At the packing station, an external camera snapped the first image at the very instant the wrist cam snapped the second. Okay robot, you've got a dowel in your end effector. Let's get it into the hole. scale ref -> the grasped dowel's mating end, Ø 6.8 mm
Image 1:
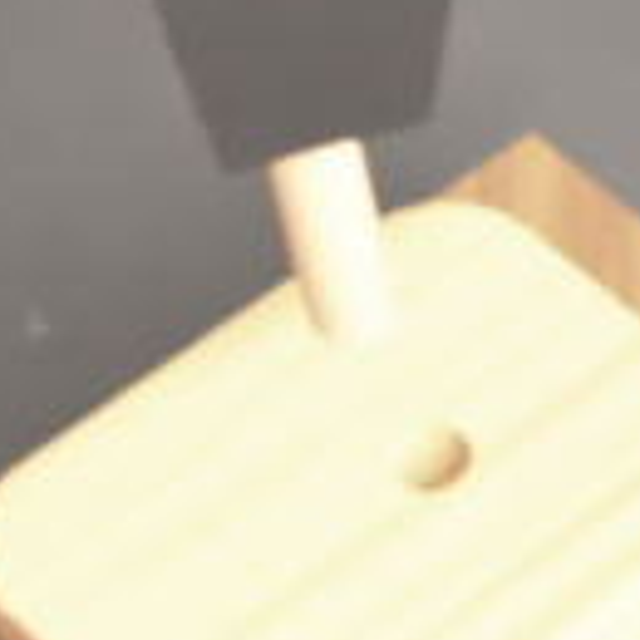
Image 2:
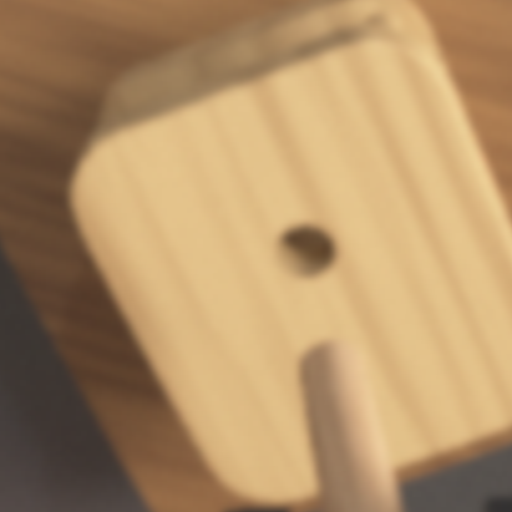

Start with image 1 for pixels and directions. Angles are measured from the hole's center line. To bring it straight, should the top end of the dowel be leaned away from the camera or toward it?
Lean it 5 degrees away from the camera.
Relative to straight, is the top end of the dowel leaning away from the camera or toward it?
It leans 5 degrees toward the camera.
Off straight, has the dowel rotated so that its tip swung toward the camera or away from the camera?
Away from the camera
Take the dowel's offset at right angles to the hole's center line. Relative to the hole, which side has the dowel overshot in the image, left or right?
Left
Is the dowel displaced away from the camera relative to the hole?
No
